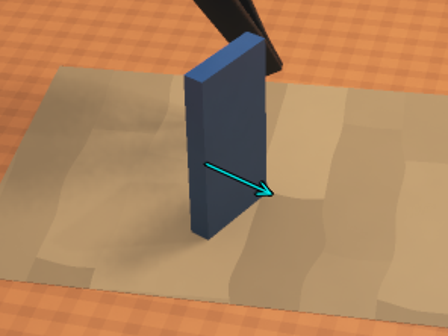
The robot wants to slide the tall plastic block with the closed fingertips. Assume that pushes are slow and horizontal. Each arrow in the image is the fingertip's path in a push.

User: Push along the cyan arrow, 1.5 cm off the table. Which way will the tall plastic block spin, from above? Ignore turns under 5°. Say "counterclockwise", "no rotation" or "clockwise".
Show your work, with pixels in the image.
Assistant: The push goes from (206, 164) to (270, 193).
In the image, it goes mostly right.
The center of mass is at (227, 137). Projected to the push's height, it's at (229, 194).
The push's line passes above the center of mass.
Pushing right, above the center of mass, turns it clockwise.
Answer: clockwise
